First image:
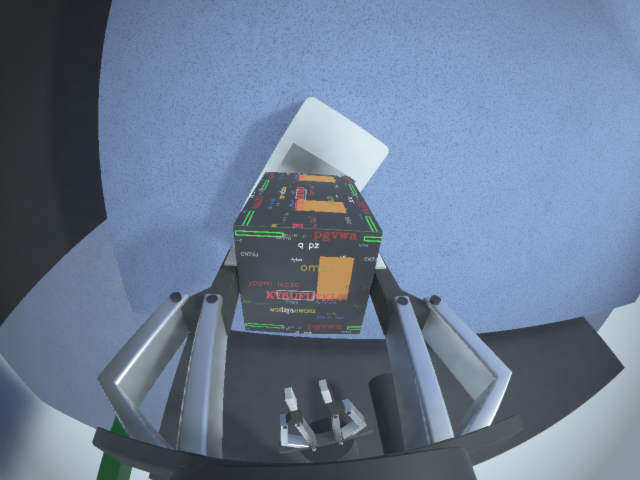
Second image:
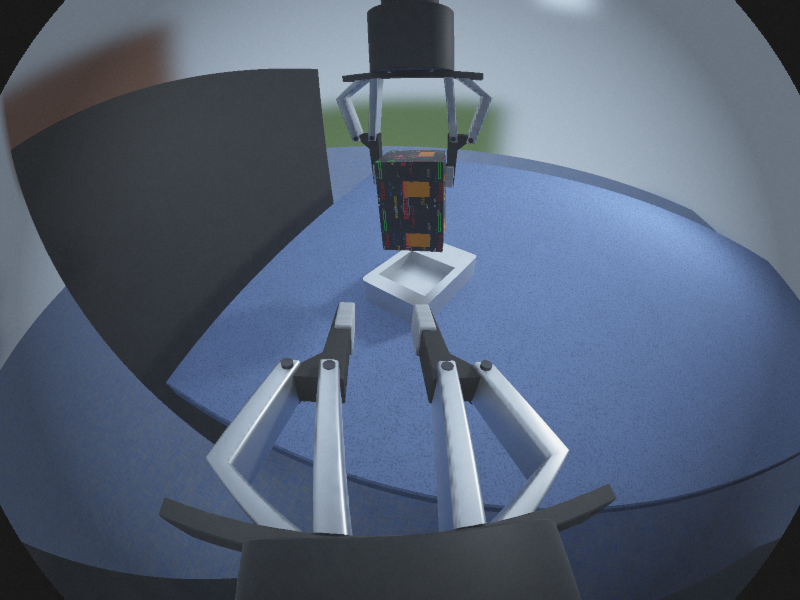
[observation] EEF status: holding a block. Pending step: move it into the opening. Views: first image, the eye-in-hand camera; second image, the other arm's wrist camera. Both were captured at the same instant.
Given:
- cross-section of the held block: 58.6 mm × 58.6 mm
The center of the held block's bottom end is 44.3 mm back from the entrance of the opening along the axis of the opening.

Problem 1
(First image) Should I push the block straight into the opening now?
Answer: Not yet. Twist the block 28 degrees clockwise, as seen from its tail end. Then slide it straight in.
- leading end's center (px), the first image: (305, 212)
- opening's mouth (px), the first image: (305, 192)
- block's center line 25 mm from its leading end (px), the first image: (305, 227)
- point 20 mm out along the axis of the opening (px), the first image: (306, 200)
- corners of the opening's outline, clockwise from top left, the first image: (293, 142), (355, 181), (317, 236), (257, 204)
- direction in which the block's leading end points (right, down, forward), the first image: [-0.04, -0.47, 0.88]
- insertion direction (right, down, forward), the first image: [-0.08, -0.48, 0.87]
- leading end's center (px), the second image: (416, 237)
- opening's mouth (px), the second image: (417, 270)
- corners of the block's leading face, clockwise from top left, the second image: (394, 224), (445, 226), (442, 252), (383, 249)
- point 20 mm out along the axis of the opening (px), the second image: (417, 256)
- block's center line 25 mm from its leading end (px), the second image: (415, 215)
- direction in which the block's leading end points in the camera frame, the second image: [0.06, 0.76, 0.65]
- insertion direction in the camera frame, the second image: [0.03, 0.75, 0.66]
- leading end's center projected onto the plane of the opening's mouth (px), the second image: (416, 271)
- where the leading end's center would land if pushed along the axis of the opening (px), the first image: (304, 193)
